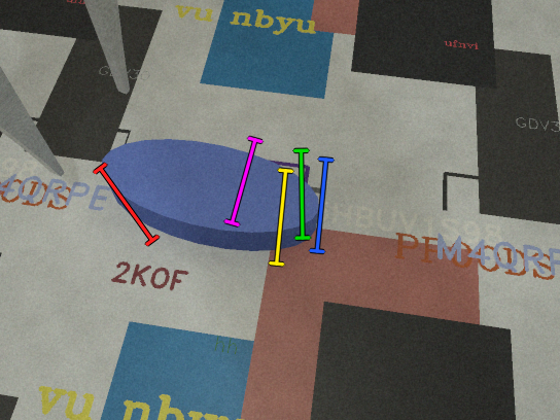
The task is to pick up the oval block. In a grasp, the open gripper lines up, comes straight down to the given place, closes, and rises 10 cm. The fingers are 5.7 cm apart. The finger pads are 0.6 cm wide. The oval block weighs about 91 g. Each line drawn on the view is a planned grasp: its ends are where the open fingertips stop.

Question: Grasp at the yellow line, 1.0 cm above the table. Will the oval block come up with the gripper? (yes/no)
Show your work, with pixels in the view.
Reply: Open fingertips: [276, 263] and [285, 170]
Way in: clear.
The fingers overlap it by 1.1 cm from their tips.
Width at the pads: 3.9 cm
Once gripped, the pads press on it about 20° from head-on.
Weight: about 91 g
Center of mass: [210, 194], 4.0 cm horizontally from the middle of where it's gripped
The pads can hold that.
Answer: yes
